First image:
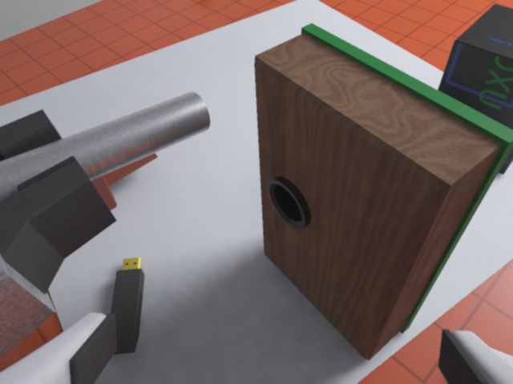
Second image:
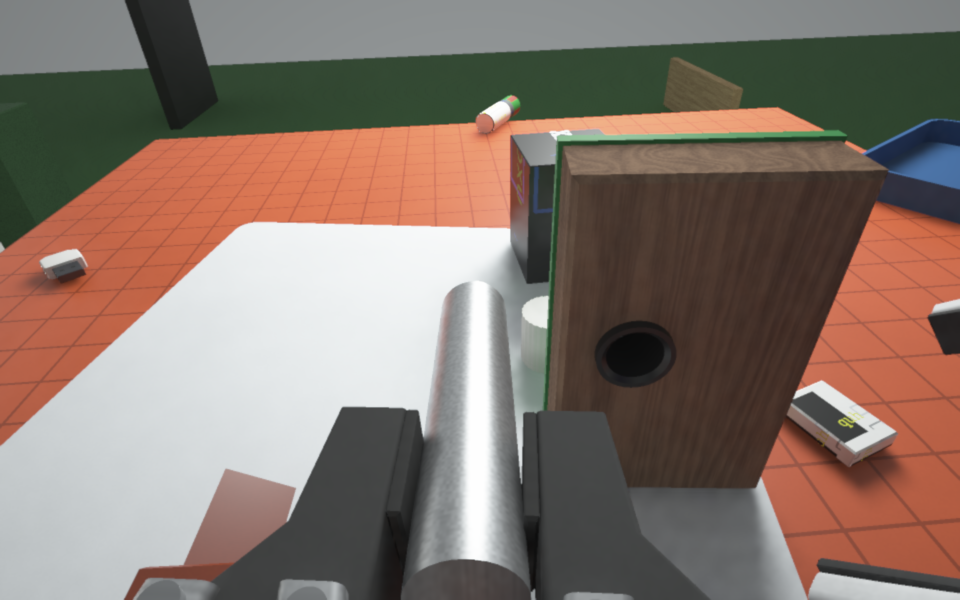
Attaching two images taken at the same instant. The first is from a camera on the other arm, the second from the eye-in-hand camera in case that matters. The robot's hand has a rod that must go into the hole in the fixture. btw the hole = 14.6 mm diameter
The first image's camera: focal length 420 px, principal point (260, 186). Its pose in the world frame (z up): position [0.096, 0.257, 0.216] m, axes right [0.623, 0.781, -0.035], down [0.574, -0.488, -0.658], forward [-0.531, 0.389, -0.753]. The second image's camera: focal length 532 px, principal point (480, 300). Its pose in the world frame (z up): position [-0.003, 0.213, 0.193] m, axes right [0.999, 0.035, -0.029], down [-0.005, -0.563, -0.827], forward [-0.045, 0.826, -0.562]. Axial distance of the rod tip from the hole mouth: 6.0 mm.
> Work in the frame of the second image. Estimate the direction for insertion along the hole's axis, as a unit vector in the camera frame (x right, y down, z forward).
[0.03, -0.56, 0.83]

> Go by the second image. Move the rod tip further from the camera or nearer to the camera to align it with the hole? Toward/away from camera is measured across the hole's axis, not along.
further

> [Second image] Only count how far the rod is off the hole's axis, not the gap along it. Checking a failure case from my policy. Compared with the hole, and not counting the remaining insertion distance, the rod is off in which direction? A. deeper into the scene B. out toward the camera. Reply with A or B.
B

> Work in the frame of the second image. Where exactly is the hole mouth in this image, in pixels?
(636, 358)

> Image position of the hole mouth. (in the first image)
(285, 205)

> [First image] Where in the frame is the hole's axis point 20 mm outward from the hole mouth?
(237, 236)

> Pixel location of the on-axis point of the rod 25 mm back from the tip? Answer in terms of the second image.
(472, 375)

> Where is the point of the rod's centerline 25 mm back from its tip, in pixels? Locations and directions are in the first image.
(133, 137)

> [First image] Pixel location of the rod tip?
(198, 111)

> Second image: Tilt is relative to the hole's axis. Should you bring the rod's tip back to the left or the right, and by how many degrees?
The right, 3°

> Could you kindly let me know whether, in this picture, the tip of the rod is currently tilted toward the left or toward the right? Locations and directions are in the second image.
The tip is tilted toward the left.

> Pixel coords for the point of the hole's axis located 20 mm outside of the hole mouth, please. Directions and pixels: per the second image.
(655, 418)

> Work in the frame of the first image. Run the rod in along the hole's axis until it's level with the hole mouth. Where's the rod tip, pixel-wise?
(212, 104)

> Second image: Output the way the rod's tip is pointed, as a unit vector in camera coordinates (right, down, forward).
[0.00, -0.45, 0.89]

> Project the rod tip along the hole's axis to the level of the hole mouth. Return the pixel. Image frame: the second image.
(474, 295)

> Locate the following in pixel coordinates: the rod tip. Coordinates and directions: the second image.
(473, 310)

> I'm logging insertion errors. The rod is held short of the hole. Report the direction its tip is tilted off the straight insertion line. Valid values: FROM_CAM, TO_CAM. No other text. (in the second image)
FROM_CAM

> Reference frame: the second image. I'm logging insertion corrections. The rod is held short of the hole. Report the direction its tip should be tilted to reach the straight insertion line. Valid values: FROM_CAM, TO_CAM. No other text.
TO_CAM
